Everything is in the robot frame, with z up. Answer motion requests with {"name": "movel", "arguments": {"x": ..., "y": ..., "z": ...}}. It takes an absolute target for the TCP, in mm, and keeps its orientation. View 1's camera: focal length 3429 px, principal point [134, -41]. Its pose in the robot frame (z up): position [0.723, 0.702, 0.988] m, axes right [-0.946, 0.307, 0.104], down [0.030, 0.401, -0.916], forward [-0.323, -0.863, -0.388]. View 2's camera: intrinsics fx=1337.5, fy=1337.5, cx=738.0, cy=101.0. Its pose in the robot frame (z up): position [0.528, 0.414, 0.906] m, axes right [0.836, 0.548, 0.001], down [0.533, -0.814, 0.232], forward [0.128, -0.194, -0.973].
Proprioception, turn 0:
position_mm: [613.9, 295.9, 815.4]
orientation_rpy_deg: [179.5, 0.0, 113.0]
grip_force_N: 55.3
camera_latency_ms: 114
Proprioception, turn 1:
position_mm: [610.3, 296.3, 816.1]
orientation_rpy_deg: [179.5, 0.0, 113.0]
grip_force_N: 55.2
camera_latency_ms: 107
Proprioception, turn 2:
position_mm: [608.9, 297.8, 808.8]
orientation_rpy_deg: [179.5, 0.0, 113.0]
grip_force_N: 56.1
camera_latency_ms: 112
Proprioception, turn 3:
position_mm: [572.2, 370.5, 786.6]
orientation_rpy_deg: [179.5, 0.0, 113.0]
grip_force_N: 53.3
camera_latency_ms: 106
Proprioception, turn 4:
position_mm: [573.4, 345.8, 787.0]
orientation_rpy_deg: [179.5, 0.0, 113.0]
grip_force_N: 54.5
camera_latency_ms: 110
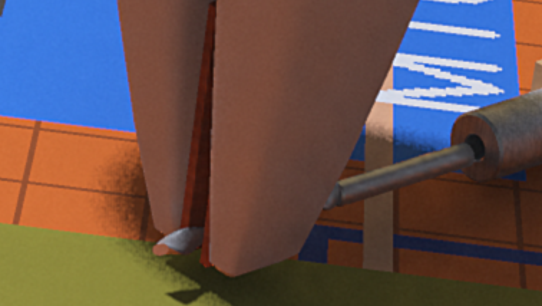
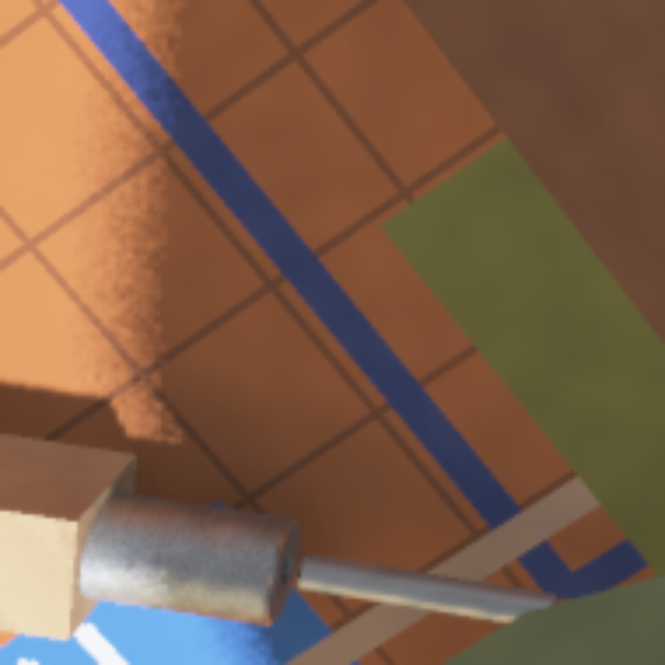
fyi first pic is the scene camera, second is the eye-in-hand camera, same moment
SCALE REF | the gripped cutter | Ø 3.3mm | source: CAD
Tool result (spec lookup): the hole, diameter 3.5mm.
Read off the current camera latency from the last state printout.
110 ms

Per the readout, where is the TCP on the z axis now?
787.0

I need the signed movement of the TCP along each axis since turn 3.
[1.2, -24.7, 0.4]

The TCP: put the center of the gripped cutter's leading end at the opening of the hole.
{"name": "movel", "arguments": {"x": 572.2, "y": 345.3, "z": 787.7}}
